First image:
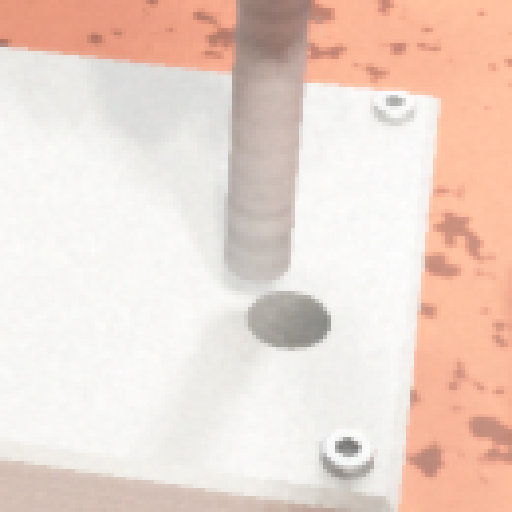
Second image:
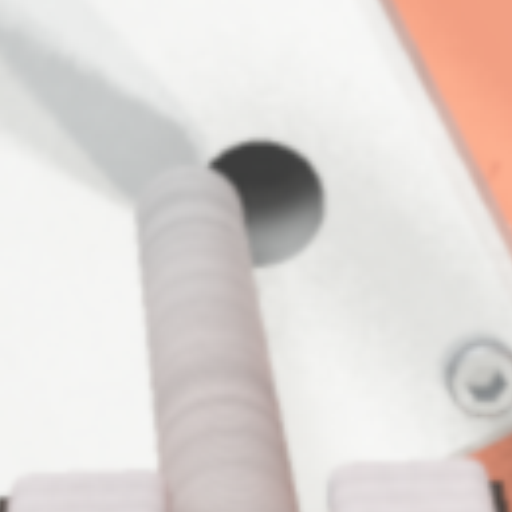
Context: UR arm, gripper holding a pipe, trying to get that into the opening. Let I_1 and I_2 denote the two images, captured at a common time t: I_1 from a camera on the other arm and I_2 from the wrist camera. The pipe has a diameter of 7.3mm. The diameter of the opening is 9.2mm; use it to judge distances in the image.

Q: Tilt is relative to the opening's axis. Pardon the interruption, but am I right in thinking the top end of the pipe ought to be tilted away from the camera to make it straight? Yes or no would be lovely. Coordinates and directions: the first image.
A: Yes

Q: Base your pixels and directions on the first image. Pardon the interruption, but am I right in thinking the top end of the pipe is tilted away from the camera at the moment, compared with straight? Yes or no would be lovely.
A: No

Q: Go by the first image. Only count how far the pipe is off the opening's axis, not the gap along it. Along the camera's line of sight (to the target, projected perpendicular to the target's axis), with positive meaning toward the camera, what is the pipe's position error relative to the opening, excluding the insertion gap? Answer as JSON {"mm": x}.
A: {"mm": -3.4}

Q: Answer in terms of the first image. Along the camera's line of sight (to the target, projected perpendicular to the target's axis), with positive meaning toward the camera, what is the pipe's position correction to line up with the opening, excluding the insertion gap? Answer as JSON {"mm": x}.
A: {"mm": 3.4}
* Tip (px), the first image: (258, 257)
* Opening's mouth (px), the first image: (288, 319)
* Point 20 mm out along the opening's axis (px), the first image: (298, 175)
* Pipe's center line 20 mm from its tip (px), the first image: (266, 121)
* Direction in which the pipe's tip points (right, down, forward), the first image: [0.01, 0.77, 0.64]
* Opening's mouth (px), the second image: (259, 204)
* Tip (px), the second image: (188, 216)
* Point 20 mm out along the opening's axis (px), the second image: (265, 295)
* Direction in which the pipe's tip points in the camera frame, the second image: [-0.08, -0.49, 0.87]
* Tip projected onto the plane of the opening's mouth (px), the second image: (188, 192)
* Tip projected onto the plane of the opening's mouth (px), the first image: (256, 295)

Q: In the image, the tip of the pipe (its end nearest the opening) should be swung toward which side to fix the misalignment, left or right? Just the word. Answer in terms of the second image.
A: right

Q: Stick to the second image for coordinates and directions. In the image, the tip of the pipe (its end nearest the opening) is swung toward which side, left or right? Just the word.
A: left
